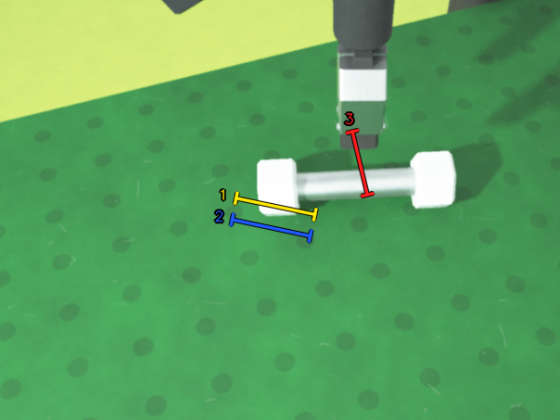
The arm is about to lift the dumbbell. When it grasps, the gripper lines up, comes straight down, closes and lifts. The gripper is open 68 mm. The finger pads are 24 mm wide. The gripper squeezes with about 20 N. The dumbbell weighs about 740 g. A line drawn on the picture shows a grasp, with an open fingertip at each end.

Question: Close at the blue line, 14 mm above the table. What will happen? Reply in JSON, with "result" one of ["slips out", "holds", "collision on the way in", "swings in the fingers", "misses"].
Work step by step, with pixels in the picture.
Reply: Open fingertips: (232, 219) and (310, 236)
Way in: clear.
The fingers overlap it by 16 mm from their tips.
They meet a corner or a slope.
That's too steep for friction to hold.
Answer: {"result": "slips out"}
